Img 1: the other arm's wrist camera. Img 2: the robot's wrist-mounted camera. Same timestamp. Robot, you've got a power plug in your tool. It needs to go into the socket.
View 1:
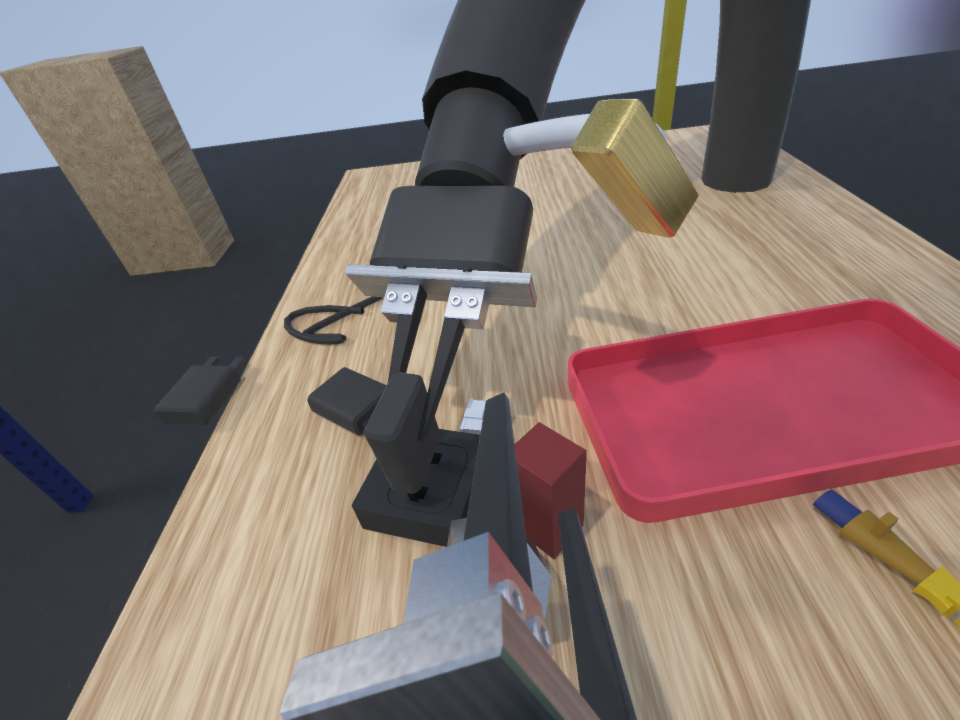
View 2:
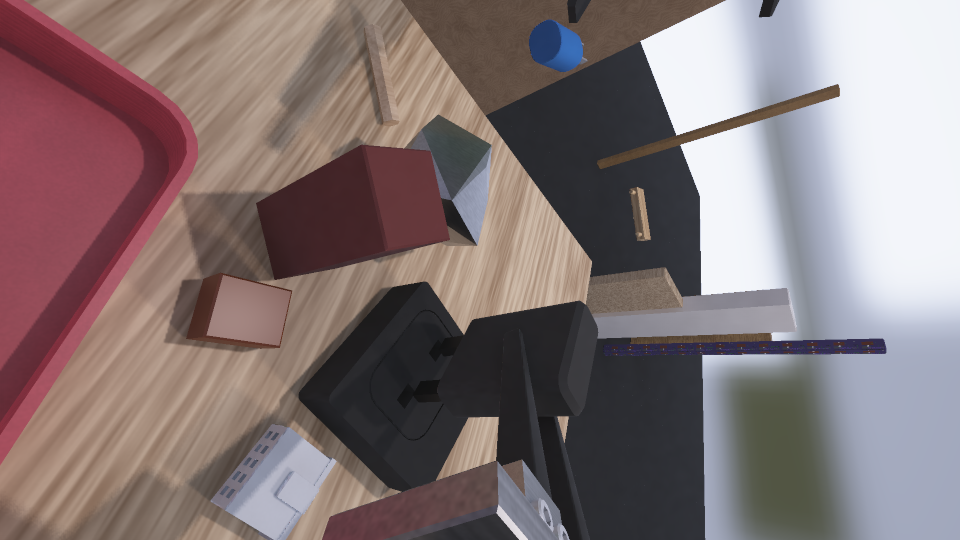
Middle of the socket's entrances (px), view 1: (428, 474)
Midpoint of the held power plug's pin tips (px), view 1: (423, 477)
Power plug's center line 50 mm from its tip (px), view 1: (400, 418)
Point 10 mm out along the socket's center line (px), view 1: (425, 462)
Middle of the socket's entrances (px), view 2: (422, 372)
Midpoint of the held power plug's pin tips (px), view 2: (431, 368)
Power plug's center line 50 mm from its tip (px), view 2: (549, 356)
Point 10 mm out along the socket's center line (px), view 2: (441, 372)
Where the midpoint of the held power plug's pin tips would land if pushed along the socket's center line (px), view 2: (428, 368)
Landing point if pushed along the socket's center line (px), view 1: (424, 479)
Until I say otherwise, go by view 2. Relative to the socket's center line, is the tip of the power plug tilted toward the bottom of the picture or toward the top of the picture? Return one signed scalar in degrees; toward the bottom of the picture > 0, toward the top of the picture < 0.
5
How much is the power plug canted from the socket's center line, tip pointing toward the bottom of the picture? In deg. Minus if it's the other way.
5
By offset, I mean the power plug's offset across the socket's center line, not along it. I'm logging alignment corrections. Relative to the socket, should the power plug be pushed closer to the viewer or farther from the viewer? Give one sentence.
It should be pushed closer to the viewer.
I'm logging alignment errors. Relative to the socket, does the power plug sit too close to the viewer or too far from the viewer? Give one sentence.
It sits too far from the viewer.
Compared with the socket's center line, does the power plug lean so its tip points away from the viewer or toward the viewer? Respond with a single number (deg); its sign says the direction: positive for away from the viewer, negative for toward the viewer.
-3
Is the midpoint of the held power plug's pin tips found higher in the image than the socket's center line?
Yes
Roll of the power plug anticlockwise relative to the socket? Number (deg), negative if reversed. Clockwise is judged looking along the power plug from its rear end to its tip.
0
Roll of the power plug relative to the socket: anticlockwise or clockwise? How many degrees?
0°
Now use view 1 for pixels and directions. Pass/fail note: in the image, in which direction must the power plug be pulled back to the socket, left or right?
Right
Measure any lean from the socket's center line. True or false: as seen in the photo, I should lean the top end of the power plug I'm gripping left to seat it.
False
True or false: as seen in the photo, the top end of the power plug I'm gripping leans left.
True
